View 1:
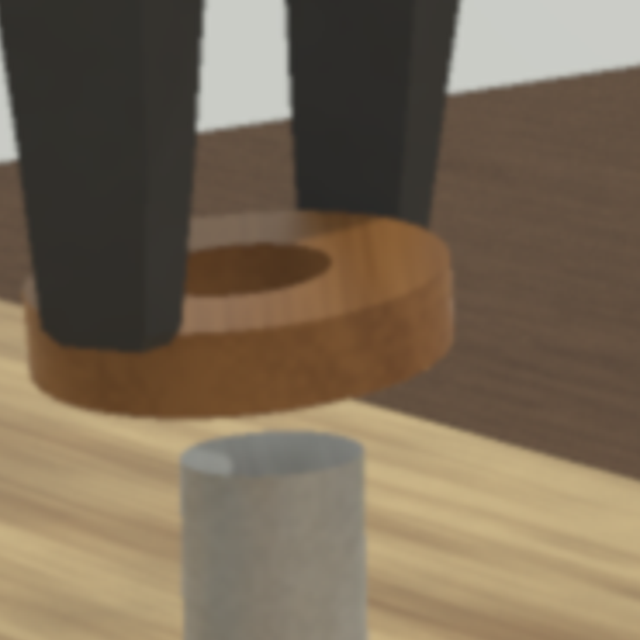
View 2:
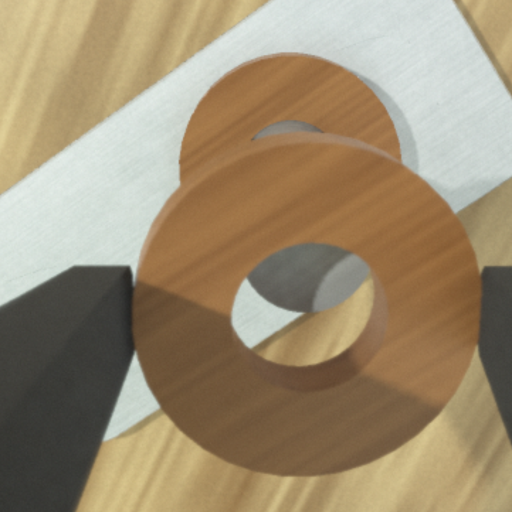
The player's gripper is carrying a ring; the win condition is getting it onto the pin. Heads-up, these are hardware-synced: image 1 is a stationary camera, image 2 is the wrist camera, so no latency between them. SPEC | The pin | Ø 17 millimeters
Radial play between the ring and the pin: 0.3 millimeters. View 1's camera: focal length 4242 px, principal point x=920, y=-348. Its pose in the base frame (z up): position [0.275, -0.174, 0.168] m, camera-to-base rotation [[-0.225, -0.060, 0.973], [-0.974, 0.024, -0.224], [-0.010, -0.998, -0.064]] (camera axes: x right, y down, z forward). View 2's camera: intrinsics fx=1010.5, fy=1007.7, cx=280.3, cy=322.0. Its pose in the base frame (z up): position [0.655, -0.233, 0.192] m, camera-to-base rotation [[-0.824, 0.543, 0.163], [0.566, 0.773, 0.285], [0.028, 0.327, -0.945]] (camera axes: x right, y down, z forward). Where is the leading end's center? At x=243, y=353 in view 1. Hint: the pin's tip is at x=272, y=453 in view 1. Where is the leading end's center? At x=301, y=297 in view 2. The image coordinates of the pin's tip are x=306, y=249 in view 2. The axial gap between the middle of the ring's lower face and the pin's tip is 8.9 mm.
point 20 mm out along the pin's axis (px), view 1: x=268, y=240
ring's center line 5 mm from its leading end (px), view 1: x=239, y=301
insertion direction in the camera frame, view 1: [0.01, 1.00, 0.06]
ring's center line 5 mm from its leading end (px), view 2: x=306, y=310
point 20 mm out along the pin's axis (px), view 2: x=316, y=297
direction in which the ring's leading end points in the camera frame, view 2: [-0.11, -0.33, 0.94]
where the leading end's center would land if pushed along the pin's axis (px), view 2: x=297, y=276
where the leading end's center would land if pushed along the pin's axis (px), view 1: x=245, y=447

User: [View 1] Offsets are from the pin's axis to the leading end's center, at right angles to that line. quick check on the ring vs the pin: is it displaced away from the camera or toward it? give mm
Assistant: away from the camera, 2.8 mm

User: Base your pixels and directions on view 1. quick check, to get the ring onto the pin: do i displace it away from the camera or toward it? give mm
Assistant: toward the camera, 2.8 mm

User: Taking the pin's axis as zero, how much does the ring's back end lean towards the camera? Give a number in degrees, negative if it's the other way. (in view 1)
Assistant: 4

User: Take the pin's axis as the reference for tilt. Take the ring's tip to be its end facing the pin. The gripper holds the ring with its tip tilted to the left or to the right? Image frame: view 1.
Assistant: The tip is tilted to the right.

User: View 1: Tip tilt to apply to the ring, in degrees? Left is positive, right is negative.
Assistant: +2°

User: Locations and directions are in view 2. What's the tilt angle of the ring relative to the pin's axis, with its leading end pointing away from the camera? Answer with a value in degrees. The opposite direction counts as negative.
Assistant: -1
